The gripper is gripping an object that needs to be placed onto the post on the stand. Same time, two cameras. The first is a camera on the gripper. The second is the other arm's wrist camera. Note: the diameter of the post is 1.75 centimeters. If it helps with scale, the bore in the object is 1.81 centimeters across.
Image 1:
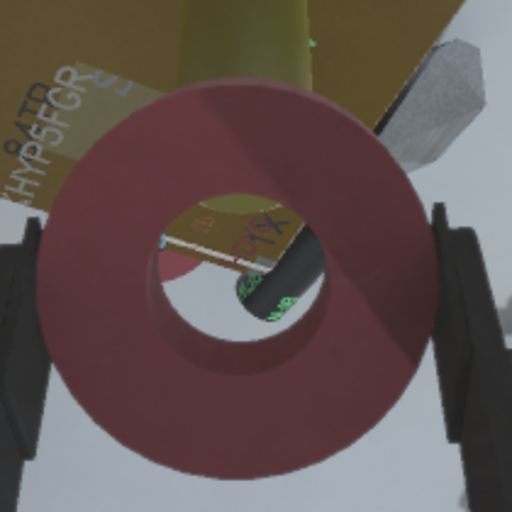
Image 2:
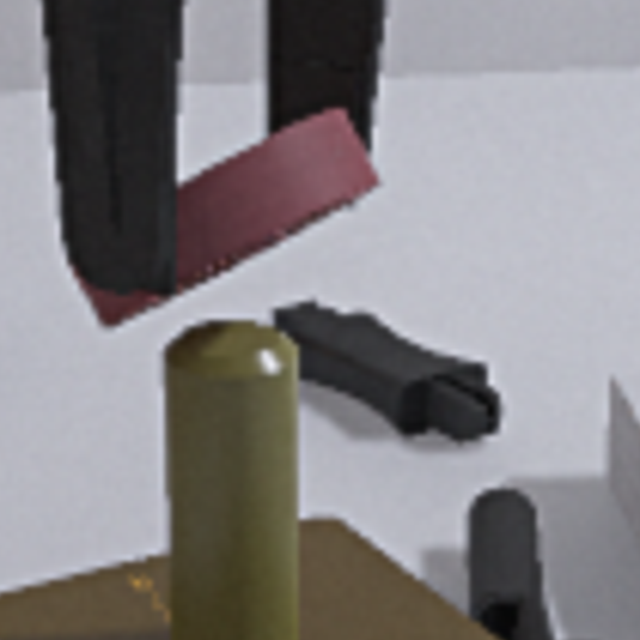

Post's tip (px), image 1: (241, 172)
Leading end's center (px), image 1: (242, 259)
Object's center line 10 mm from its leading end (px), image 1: (238, 283)
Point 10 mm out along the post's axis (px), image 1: (240, 236)
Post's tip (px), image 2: (229, 337)
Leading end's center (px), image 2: (242, 257)
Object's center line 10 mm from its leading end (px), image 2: (205, 188)
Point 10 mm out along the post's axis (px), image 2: (228, 264)
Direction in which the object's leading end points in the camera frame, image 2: [0.47, 0.88, -0.01]
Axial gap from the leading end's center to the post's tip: 11 mm
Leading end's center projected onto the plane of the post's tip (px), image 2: (243, 340)
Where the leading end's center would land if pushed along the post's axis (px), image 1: (243, 186)
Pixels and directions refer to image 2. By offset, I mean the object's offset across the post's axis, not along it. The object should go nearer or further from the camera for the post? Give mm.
Further, 1 mm.
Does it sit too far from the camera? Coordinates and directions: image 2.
No.
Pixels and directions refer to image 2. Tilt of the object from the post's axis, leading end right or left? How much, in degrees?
Right, 27°
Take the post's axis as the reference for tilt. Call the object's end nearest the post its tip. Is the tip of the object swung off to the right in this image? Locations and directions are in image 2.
Yes.
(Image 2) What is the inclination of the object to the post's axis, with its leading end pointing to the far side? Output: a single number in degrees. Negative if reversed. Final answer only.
-22
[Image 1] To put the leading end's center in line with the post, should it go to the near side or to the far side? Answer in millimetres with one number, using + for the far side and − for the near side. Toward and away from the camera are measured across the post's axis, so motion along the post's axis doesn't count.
-2
